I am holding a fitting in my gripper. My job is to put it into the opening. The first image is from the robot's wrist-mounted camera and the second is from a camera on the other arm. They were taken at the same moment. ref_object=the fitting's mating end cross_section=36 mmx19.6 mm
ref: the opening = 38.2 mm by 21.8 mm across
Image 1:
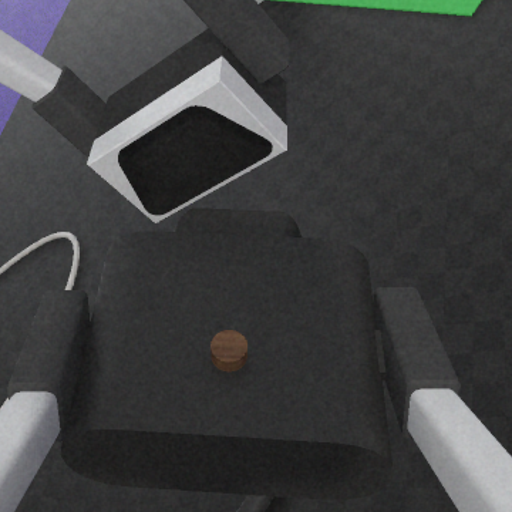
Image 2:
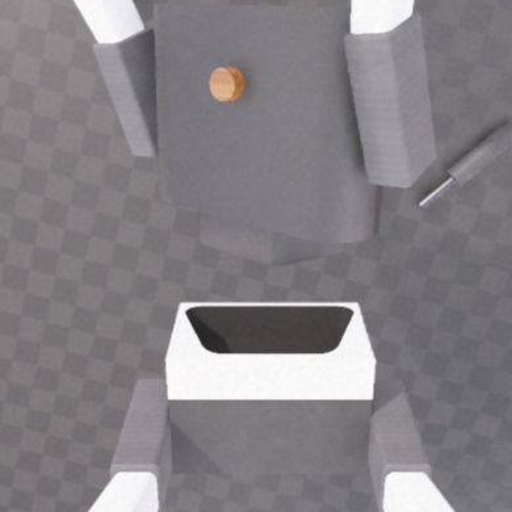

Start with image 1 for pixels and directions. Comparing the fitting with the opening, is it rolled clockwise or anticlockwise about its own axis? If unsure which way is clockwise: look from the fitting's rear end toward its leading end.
Clockwise
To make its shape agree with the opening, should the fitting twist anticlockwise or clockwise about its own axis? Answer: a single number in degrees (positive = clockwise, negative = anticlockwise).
-39
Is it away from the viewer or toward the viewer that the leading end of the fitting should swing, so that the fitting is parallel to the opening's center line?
Away
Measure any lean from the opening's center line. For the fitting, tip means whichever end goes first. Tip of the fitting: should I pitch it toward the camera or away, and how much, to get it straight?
Away, 2°
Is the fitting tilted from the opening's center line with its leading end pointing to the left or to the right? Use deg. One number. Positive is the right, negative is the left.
0
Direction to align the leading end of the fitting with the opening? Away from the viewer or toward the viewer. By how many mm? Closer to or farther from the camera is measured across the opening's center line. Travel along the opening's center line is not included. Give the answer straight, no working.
12 mm toward
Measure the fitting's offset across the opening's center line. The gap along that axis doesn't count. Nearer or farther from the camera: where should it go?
nearer
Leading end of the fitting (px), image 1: (238, 237)
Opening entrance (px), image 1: (184, 158)
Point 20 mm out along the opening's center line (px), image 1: (175, 219)
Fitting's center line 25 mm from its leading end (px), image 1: (232, 330)
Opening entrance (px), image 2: (269, 328)
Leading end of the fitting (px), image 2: (260, 244)
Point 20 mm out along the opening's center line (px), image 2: (270, 240)
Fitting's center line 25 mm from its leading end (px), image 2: (263, 138)
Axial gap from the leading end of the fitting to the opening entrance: 12 mm
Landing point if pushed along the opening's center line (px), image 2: (260, 291)
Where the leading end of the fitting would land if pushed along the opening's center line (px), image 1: (240, 201)
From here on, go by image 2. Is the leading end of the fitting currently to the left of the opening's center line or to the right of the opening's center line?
Left
